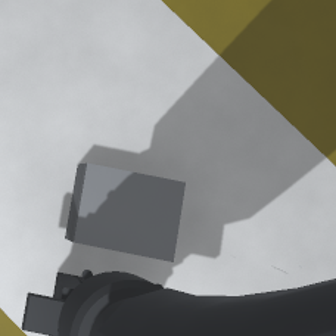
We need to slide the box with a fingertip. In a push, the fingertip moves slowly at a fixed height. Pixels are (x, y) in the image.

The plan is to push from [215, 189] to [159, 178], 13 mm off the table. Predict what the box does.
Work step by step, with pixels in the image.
In the image, it goes mostly left.
The center of mass is at [123, 211].
The push's line passes above the center of mass.
Pushing left, above the center of mass, turns it counterclockwise.
Answer: It slides, and turns counterclockwise by about 15° (seen from above).
